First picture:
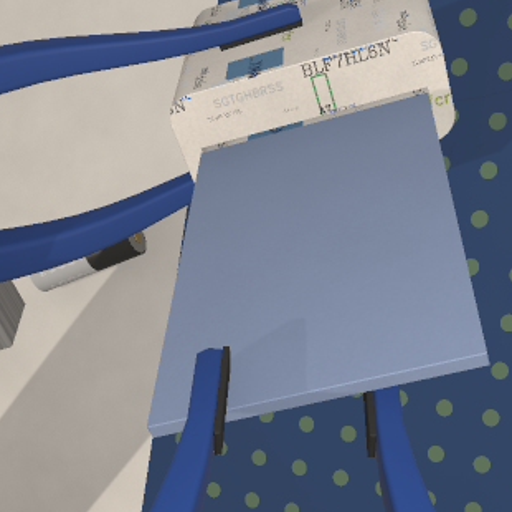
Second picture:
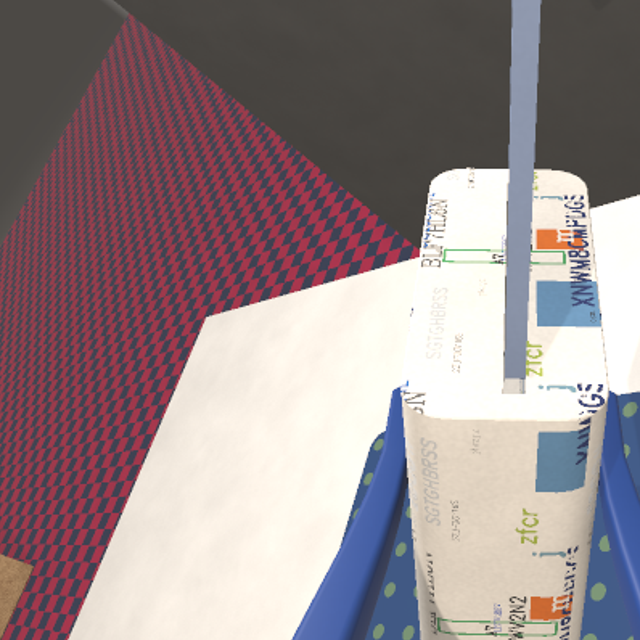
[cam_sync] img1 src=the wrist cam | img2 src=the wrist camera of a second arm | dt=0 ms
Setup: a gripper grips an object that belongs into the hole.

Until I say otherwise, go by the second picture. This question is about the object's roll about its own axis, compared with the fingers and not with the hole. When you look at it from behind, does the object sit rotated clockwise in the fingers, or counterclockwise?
counterclockwise
